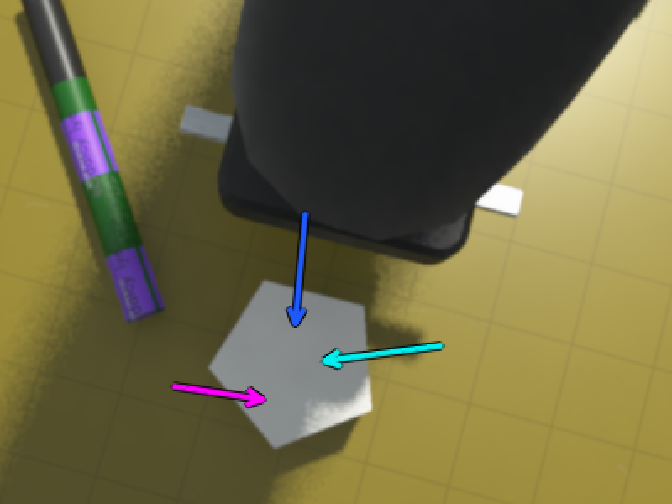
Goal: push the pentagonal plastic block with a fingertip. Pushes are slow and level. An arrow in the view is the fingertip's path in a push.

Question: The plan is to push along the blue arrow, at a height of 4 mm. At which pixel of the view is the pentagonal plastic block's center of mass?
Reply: (295, 363)

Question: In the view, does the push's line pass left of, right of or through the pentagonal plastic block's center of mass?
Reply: Through it

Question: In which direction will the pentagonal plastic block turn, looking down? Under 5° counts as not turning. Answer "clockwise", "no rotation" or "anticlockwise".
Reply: no rotation
